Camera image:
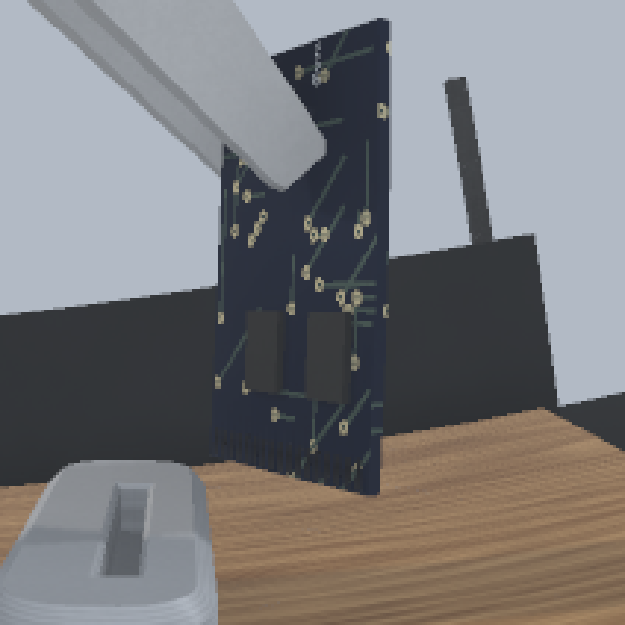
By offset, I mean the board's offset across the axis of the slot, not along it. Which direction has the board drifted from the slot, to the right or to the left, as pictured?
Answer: It has drifted to the right.
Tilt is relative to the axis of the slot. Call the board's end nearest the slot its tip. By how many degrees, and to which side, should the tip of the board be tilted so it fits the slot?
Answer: 2° to the right
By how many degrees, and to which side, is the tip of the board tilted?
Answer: 2° to the left
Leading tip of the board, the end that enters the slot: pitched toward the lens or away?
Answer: Toward the lens
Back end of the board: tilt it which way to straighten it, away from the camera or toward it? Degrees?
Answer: Toward the camera, 3°
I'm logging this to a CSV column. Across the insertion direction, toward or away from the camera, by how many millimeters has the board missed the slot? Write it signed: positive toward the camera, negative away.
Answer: -21
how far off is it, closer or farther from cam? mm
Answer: farther, 21 mm
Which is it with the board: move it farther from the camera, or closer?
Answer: Move it closer to the camera, 21 mm.
